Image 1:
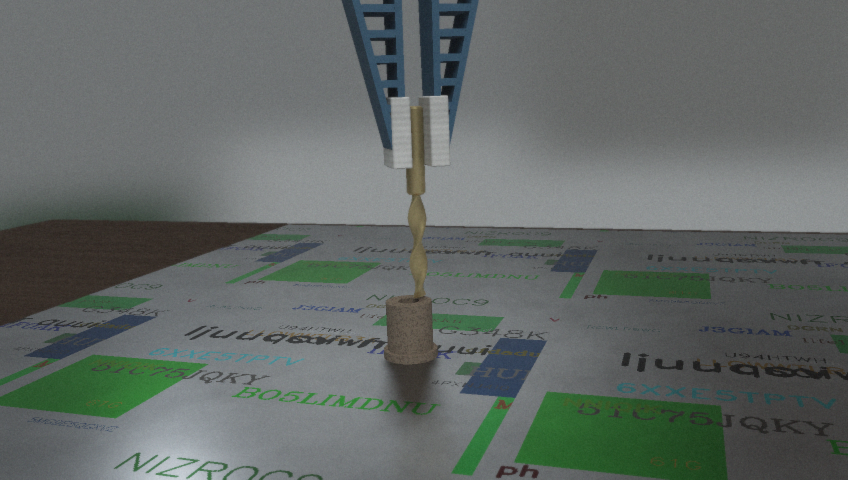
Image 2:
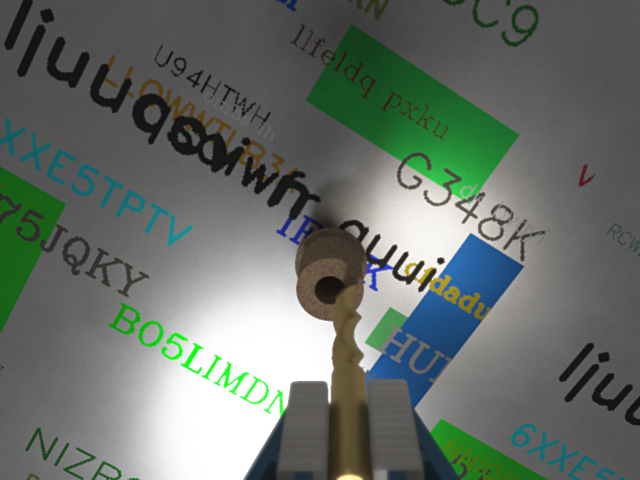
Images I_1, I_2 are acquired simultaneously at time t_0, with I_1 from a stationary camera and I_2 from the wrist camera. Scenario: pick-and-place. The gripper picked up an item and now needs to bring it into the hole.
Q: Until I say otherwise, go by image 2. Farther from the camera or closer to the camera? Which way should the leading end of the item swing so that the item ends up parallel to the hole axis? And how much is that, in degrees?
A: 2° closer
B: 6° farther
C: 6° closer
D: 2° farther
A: D

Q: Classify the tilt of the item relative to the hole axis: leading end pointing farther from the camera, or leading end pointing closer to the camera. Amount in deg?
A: 2° closer
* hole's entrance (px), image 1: (408, 300)
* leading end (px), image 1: (419, 295)
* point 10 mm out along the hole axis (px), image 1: (407, 280)
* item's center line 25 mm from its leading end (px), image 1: (417, 245)
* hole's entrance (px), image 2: (329, 290)
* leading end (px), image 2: (346, 292)
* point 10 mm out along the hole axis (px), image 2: (329, 302)
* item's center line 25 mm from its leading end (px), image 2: (347, 329)
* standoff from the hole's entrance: 2.0 mm
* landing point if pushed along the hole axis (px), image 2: (346, 290)
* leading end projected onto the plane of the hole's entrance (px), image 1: (419, 299)

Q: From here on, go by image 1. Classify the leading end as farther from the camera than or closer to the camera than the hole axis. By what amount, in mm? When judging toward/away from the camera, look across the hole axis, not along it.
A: 1.2 mm farther

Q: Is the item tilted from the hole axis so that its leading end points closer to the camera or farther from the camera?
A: farther

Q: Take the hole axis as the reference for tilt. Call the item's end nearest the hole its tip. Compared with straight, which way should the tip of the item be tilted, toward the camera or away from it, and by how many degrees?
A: Toward the camera, 2°
